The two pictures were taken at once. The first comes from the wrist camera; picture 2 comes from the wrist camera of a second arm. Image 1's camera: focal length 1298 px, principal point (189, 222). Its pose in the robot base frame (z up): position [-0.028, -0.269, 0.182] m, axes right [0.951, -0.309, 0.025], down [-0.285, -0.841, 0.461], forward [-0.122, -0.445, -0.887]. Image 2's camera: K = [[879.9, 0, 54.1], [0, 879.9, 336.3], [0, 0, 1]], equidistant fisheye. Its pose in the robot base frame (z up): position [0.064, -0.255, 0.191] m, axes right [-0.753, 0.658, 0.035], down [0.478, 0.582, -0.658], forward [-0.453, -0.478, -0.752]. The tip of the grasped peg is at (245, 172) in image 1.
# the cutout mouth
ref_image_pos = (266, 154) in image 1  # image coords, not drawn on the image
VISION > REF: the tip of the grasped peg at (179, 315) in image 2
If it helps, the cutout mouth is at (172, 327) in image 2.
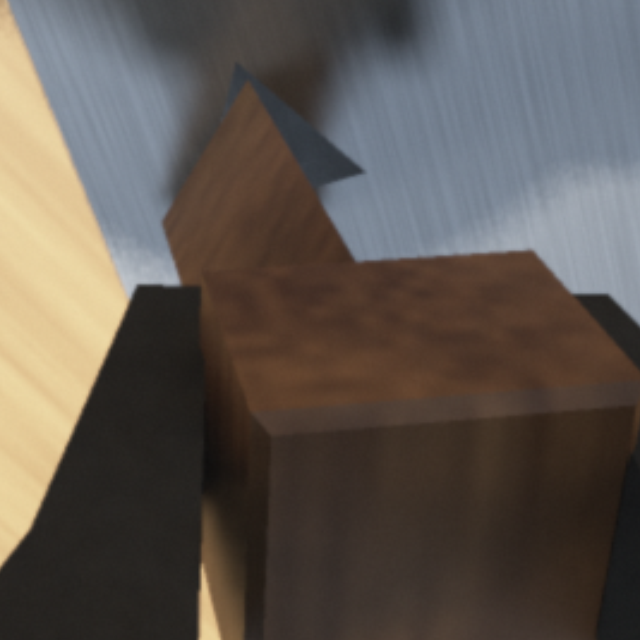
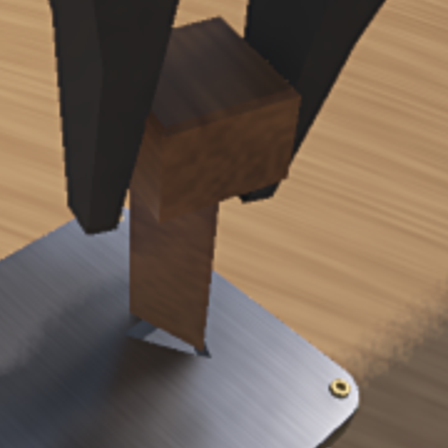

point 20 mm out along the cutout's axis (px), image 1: (283, 247)
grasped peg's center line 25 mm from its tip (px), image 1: (301, 286)
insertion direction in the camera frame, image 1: [-0.02, -0.46, 0.89]
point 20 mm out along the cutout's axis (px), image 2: (187, 255)
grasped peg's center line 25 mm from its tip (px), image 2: (185, 230)
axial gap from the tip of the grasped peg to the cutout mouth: 1.1 mm
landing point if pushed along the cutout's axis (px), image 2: (178, 319)
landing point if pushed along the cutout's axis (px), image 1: (244, 168)
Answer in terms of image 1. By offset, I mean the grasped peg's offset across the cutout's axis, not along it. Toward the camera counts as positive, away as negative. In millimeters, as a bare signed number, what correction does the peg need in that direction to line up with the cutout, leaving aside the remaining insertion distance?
1.2
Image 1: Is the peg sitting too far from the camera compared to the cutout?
Yes
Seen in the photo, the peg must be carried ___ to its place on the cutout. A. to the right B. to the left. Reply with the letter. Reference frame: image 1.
A
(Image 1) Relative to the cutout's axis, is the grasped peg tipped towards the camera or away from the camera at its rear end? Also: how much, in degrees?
1 degree towards
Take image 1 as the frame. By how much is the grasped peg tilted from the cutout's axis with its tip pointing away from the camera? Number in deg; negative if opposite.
1
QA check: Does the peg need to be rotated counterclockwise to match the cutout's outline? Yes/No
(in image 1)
Yes
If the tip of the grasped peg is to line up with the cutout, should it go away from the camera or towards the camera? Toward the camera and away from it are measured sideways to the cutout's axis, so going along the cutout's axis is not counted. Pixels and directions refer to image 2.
towards
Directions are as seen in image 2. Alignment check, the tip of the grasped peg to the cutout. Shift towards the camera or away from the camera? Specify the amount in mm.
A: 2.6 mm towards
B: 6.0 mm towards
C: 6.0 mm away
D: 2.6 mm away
A
